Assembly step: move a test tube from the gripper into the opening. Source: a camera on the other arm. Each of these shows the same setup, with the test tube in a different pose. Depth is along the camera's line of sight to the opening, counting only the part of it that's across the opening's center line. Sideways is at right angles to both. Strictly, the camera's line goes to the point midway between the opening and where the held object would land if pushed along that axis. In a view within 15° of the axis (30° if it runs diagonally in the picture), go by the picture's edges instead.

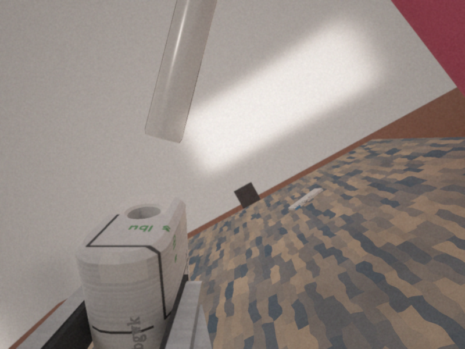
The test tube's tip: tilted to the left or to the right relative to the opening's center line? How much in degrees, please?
18.4° left
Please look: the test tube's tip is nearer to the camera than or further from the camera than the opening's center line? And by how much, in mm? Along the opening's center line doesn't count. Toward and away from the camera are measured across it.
13.2 mm nearer
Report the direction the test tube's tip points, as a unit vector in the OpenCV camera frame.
[-0.25, 0.97, 0.03]

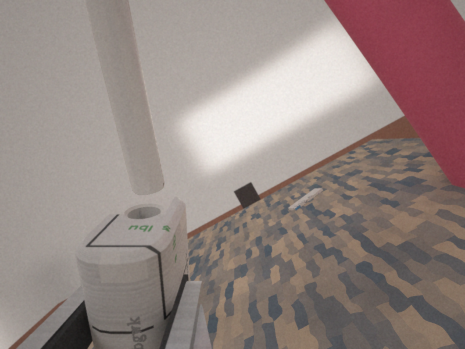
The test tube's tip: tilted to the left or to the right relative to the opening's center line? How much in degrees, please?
6.2° right
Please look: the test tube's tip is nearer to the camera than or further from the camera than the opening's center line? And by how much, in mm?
4.7 mm nearer
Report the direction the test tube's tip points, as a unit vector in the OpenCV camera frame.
[0.09, 0.93, 0.36]

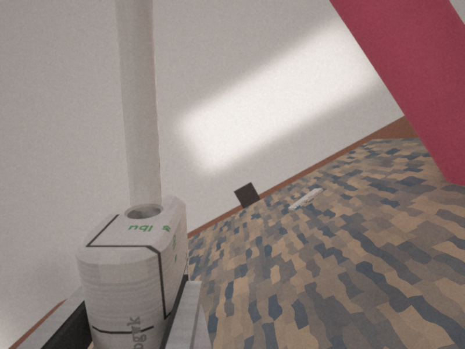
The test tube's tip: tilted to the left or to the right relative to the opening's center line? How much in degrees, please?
2.1° left
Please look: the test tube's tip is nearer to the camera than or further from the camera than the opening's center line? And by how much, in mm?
1.2 mm nearer
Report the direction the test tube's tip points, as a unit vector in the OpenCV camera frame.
[-0.03, 0.97, 0.26]

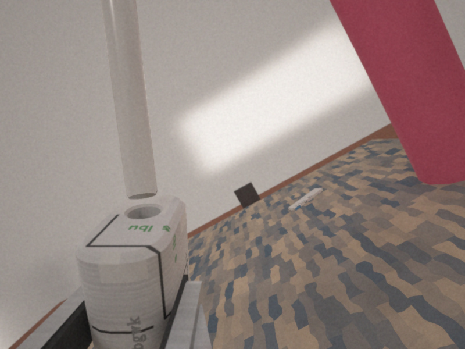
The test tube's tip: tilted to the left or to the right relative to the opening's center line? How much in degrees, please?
0.8° right
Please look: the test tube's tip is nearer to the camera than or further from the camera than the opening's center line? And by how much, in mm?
0.1 mm nearer
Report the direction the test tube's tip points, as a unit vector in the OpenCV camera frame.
[0.07, 0.99, 0.14]

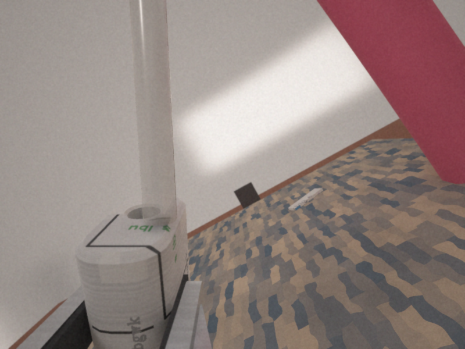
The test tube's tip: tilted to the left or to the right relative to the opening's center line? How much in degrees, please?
2.0° left
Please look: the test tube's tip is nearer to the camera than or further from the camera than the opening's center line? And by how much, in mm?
10.0 mm nearer
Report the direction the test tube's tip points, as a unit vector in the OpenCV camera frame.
[0.03, 0.99, 0.10]

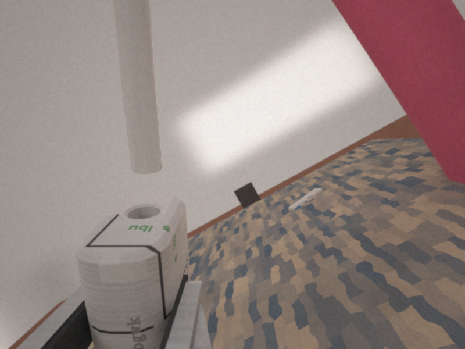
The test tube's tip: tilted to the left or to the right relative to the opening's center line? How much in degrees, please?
0.2° left
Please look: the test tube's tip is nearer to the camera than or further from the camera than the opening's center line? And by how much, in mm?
2.0 mm further
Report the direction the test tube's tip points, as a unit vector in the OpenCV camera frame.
[-0.01, 0.95, 0.31]

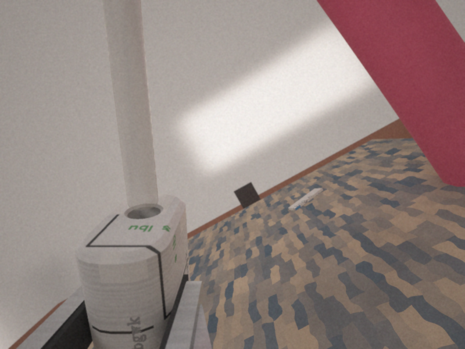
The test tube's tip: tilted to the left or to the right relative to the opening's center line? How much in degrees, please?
0.0°
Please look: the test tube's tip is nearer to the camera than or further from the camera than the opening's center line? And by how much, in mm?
0.0 mm
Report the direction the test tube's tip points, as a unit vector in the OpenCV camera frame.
[0.00, 0.96, 0.29]

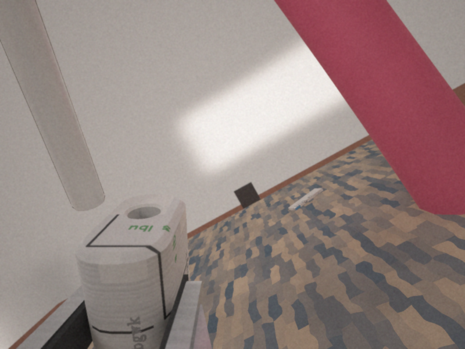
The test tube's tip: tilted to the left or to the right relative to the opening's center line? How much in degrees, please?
8.6° right
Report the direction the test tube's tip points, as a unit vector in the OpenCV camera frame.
[0.08, 0.89, 0.45]
